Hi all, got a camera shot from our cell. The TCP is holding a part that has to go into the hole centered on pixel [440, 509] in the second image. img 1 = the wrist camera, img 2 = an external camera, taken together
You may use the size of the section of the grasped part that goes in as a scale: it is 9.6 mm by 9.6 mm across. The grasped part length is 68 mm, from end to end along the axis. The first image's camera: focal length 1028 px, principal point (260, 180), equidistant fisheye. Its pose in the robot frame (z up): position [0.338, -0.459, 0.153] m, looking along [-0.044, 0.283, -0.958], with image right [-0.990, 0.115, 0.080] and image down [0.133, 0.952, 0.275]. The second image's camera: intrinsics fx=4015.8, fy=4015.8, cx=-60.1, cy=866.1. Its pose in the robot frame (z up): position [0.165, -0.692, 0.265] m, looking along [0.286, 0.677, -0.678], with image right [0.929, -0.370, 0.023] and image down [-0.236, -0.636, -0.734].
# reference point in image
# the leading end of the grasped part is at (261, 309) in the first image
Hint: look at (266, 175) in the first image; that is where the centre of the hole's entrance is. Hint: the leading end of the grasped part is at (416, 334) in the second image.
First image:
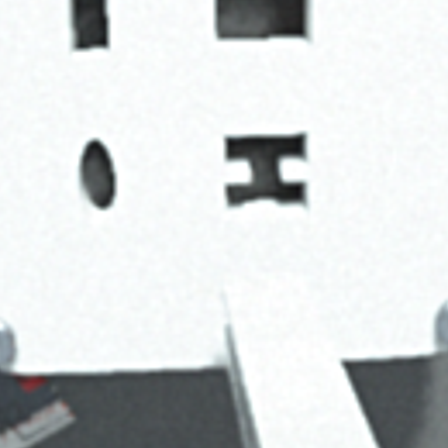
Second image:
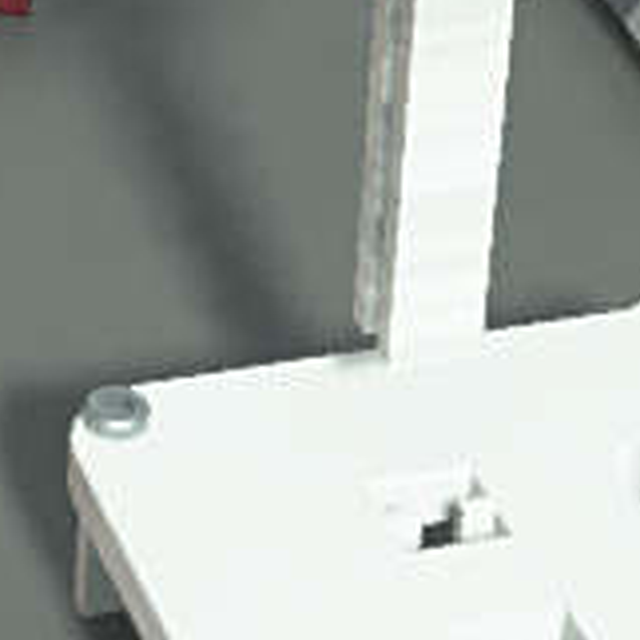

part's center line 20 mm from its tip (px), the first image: (284, 383)
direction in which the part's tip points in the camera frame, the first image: [-0.12, -0.27, 0.95]
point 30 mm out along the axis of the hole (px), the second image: (474, 252)
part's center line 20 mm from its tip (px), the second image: (430, 162)
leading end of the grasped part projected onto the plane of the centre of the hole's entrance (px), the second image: (405, 423)
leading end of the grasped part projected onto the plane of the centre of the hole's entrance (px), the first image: (255, 277)
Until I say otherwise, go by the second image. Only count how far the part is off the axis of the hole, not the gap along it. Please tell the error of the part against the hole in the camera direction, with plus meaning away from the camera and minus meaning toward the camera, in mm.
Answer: +13.4 mm
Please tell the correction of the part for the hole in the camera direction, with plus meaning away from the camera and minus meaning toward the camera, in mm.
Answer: -13.4 mm
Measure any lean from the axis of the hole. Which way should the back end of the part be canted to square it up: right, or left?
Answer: It should be canted right.
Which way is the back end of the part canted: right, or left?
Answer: It's canted left.
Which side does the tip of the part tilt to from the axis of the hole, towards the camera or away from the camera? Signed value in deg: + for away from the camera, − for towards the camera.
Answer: 0.9
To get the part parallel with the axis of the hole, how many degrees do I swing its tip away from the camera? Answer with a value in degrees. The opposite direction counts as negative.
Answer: -0.9
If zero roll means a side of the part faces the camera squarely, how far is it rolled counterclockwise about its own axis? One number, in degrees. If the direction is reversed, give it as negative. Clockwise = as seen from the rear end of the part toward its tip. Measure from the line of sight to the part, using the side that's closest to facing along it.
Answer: 23.7
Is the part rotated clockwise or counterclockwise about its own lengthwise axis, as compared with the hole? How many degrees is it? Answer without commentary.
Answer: 0.0 degrees
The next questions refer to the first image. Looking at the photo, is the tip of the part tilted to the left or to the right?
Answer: To the left.
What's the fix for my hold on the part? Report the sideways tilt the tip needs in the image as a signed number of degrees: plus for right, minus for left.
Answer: 2.1°
